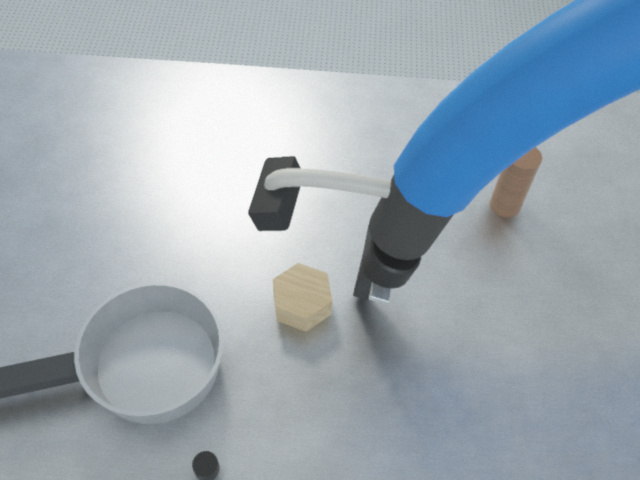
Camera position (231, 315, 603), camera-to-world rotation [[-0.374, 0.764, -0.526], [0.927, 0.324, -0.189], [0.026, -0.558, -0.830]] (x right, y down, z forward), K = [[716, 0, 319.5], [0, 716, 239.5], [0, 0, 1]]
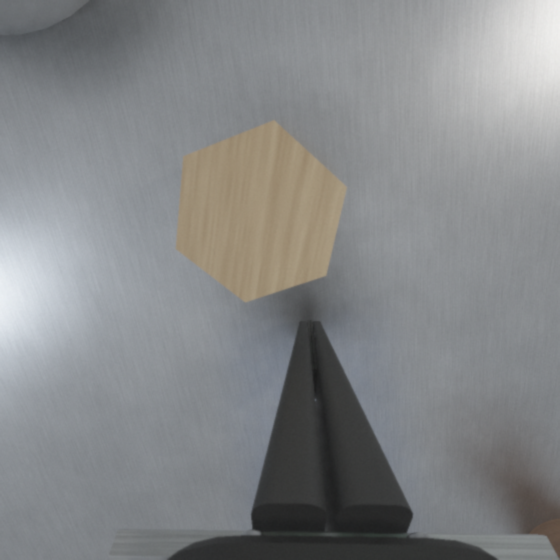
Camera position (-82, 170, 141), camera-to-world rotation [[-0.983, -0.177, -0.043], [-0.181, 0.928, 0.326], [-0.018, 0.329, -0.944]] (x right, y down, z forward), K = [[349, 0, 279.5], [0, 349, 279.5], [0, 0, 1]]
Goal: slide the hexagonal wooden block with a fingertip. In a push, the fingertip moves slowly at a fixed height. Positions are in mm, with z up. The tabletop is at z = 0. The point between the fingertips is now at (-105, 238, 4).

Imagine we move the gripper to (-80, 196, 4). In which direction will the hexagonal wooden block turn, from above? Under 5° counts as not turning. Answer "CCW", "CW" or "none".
none

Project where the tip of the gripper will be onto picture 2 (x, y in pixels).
(269, 226)

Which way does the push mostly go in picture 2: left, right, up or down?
up

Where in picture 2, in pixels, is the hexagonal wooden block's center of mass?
(261, 213)

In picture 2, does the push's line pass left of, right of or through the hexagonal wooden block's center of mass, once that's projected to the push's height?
Through it

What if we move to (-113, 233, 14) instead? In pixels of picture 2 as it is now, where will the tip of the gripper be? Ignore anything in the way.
(332, 336)

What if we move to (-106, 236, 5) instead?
(313, 329)

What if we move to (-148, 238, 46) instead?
(444, 415)
